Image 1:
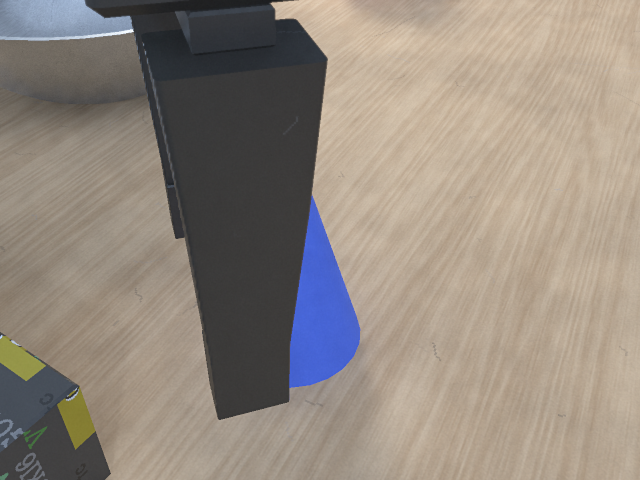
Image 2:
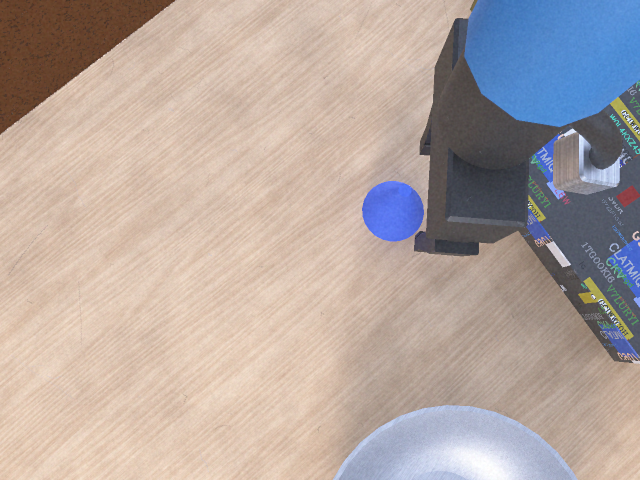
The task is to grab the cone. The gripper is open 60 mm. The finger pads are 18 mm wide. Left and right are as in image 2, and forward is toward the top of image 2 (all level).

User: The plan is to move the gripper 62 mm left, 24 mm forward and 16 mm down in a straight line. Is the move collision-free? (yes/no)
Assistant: no
